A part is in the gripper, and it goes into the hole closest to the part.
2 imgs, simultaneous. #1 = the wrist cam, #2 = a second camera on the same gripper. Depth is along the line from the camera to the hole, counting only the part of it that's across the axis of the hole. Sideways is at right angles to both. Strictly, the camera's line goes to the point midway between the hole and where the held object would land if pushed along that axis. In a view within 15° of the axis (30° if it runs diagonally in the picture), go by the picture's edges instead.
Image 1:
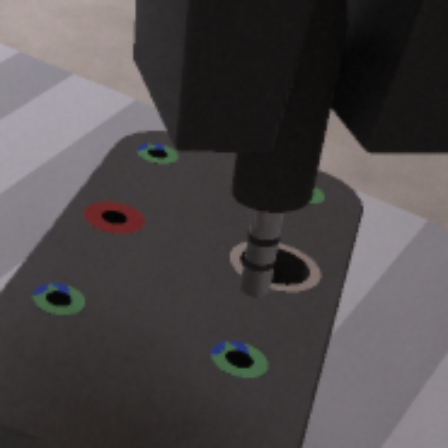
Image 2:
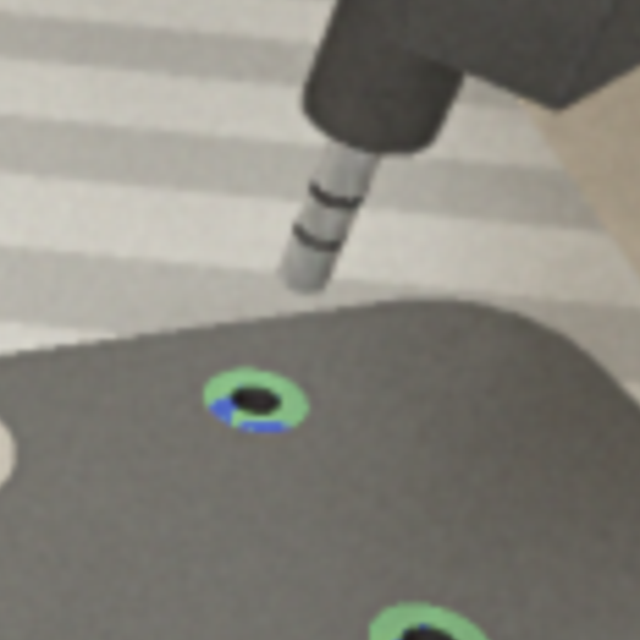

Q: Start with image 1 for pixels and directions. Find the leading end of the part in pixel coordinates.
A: (254, 291)
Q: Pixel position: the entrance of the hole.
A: (239, 359)
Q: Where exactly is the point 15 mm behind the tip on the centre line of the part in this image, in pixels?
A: (272, 184)
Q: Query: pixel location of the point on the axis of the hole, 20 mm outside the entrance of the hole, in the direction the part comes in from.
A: (288, 230)
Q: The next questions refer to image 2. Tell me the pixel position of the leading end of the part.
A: (299, 282)
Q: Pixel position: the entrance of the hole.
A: (255, 400)
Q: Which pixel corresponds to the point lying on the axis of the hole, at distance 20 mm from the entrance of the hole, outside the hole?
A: (306, 161)
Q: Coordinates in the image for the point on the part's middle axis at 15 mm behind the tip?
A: (374, 100)
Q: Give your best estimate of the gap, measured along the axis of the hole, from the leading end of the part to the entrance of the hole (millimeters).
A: 11.1 mm
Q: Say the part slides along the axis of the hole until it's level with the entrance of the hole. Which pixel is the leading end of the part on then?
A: (271, 408)
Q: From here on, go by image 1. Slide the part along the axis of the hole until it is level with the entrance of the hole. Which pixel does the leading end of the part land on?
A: (229, 359)
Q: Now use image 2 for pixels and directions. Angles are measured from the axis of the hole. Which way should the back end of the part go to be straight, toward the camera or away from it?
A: Away from the camera, by 5°.
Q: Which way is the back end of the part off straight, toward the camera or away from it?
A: Toward the camera, by 5°.
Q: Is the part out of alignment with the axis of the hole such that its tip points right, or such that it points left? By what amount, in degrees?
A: left, 8°
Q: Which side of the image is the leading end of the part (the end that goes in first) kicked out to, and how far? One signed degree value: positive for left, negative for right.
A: 8°
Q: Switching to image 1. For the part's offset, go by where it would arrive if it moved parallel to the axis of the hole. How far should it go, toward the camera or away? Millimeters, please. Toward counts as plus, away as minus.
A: -0.7 mm
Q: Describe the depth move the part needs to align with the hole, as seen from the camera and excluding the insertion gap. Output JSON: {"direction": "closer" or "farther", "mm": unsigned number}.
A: {"direction": "farther", "mm": 0.7}
